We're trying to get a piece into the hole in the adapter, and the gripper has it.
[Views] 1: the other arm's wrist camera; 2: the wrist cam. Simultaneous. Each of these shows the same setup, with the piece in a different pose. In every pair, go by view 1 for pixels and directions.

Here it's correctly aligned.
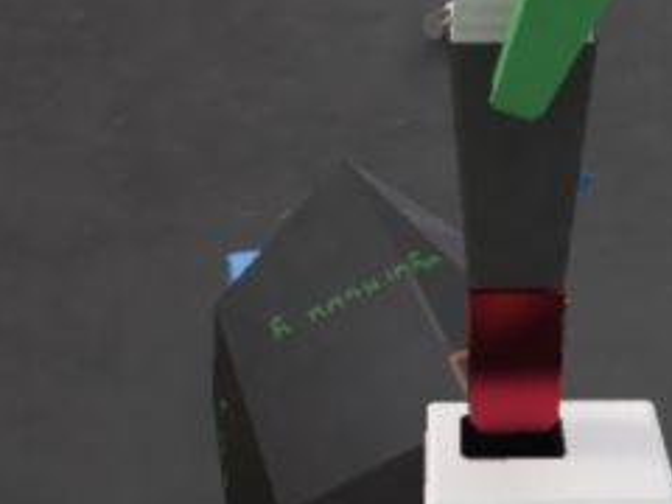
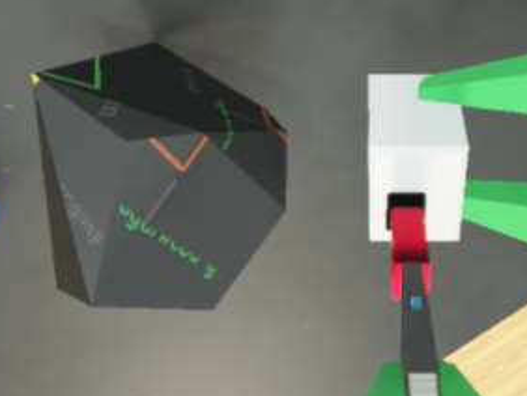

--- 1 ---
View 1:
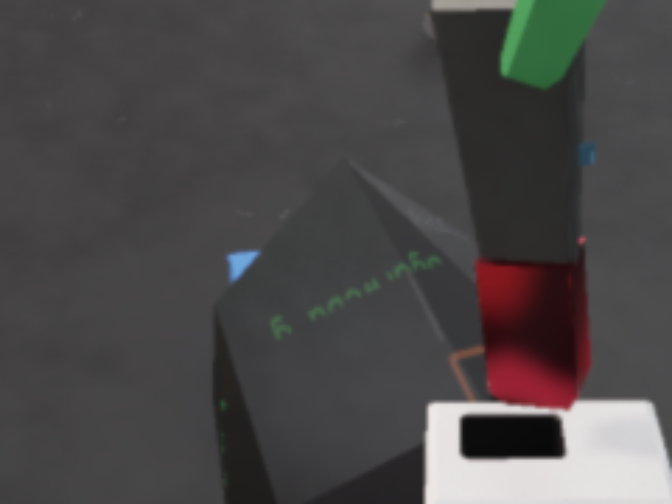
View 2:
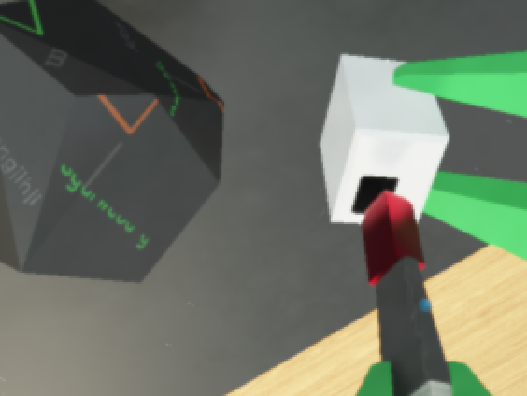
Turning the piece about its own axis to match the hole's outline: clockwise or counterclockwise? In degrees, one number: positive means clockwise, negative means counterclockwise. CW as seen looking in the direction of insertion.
-19
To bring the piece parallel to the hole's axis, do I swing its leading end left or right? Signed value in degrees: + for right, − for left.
-6
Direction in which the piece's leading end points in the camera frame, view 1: [0.10, 0.88, 0.46]

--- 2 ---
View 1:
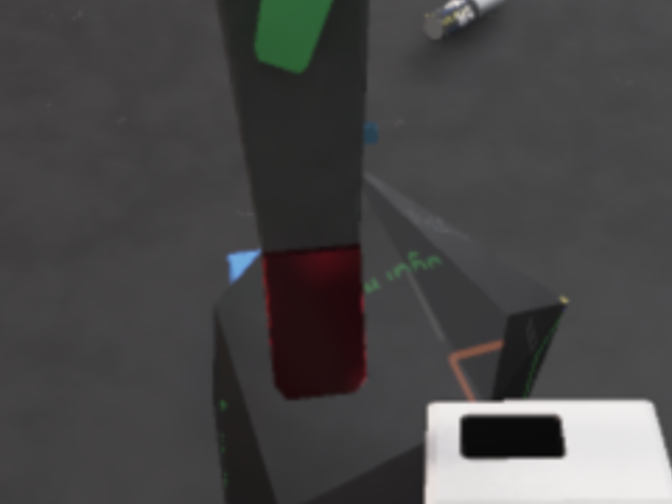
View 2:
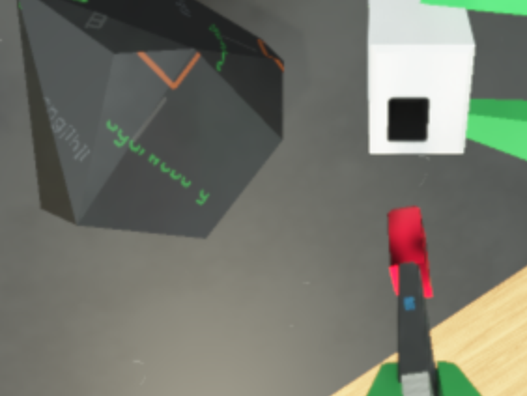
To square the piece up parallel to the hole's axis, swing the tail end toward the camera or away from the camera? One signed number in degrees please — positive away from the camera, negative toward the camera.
0
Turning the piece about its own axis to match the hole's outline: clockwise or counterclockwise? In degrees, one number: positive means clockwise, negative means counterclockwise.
11
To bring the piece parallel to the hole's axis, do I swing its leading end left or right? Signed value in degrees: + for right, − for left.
0
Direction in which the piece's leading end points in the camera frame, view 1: [0.00, 0.89, 0.46]

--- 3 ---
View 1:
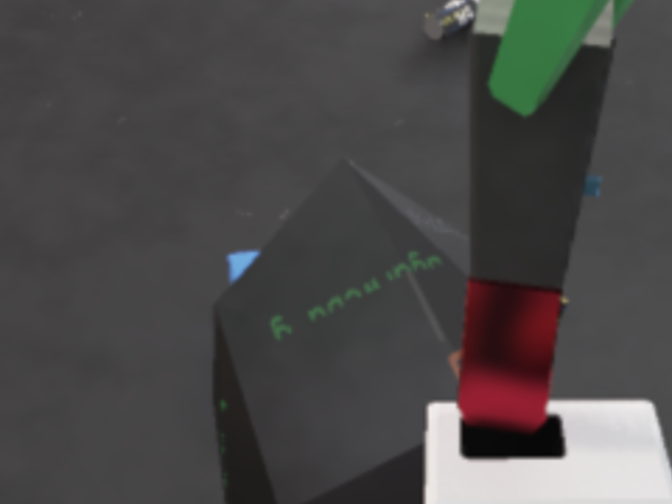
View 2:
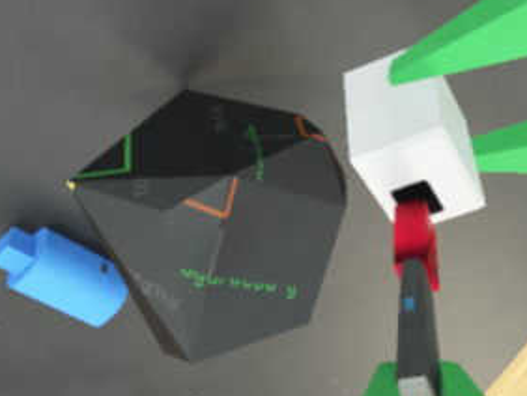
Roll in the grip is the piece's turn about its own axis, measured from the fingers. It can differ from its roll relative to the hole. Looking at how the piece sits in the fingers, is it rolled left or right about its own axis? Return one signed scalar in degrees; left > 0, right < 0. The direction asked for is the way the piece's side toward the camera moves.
-16
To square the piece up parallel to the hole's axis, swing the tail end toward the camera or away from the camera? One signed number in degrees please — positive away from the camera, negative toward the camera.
-4
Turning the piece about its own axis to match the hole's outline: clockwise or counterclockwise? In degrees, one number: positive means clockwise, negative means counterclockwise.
-9
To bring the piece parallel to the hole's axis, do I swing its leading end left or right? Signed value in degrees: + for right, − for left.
4
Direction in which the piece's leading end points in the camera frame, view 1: [-0.08, 0.91, 0.40]

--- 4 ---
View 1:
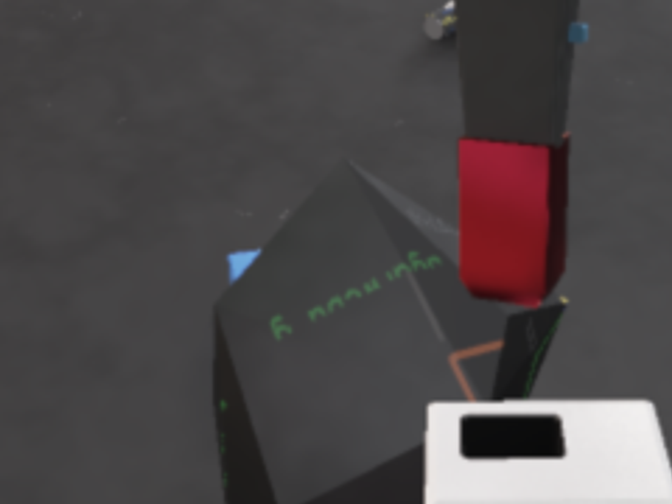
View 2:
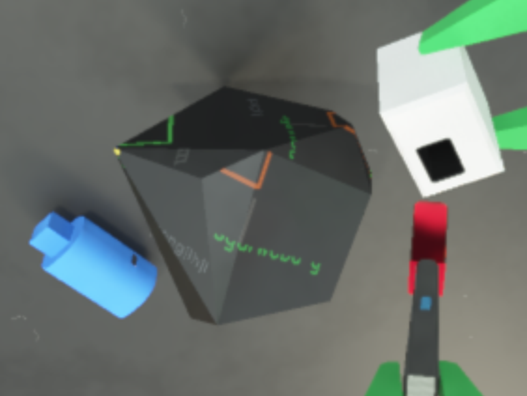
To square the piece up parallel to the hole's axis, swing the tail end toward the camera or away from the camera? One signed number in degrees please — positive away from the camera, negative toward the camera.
-7
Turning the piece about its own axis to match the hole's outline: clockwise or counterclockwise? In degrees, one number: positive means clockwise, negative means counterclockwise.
-24
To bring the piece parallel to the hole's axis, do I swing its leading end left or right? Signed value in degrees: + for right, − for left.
-1
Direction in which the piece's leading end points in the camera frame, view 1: [0.00, 0.94, 0.34]

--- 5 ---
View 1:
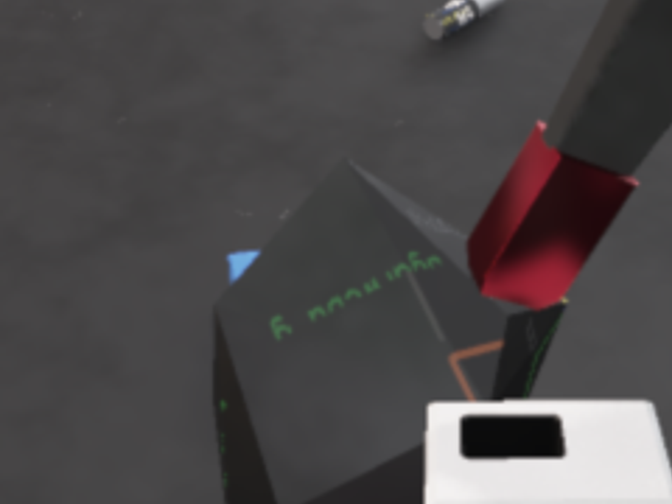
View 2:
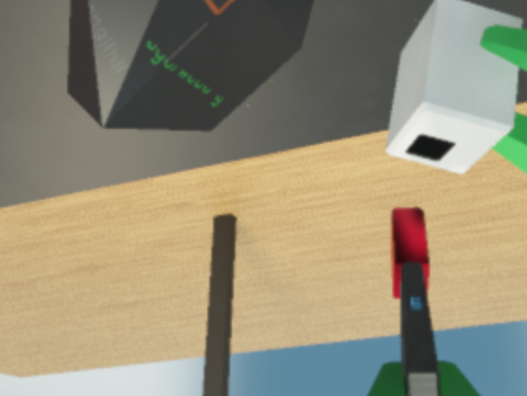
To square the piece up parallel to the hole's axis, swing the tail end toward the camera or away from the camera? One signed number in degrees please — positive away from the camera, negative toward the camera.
0
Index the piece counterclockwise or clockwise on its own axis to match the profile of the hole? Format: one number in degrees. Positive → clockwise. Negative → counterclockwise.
17
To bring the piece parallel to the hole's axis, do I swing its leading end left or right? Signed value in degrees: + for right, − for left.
28
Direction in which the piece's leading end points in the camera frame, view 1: [-0.47, 0.77, 0.42]
